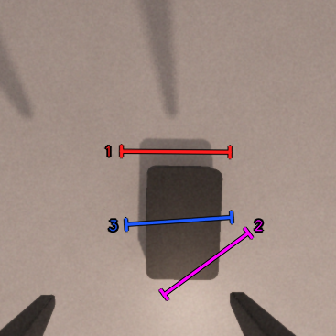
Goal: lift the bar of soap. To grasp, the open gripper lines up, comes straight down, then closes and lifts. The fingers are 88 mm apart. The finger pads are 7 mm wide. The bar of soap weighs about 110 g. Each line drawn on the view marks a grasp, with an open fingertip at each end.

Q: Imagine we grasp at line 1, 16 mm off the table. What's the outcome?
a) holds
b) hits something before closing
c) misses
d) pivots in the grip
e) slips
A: c
